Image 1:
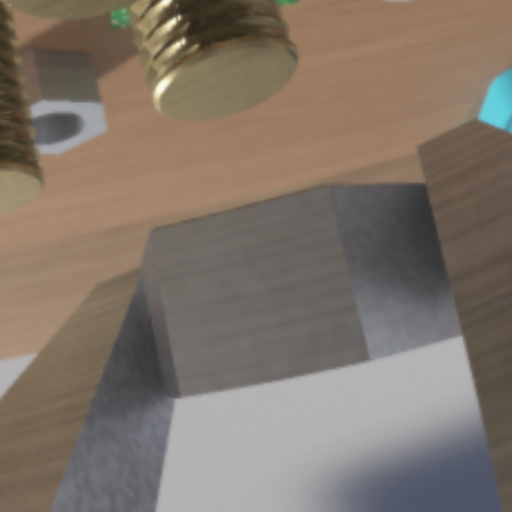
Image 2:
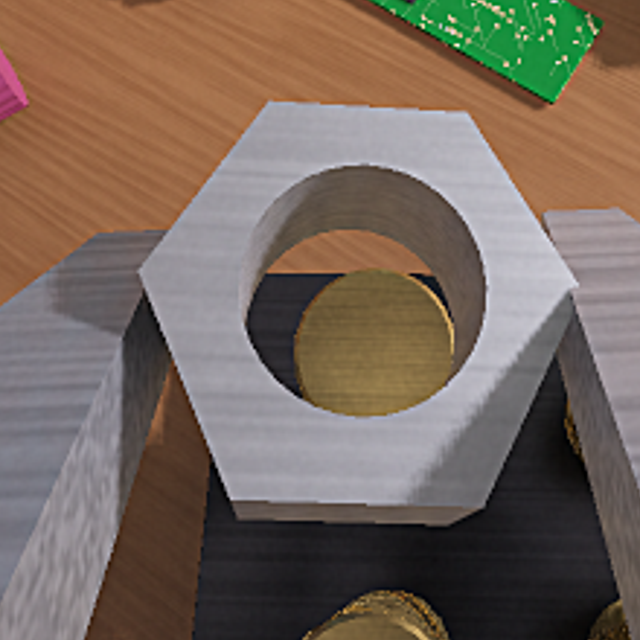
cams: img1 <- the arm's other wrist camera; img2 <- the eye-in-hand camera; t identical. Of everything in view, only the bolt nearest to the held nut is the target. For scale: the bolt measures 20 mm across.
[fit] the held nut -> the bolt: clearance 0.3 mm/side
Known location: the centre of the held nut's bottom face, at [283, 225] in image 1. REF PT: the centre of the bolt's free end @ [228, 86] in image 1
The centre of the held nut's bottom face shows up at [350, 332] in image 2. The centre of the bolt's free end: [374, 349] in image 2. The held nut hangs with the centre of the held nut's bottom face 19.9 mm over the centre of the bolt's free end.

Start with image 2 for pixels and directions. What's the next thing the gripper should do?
Tilt the held nut's back end 8.0 deg to the left and 2.4 deg toward the bottom of the picture, pivoting on its leading end. Move the held nut 1 mm to the right and 2 mm toward the top of the picture. Then slide it straight on.
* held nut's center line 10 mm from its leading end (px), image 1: [302, 310]
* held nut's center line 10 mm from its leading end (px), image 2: [357, 304]
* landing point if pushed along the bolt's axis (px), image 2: [362, 367]
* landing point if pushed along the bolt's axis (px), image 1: [232, 76]
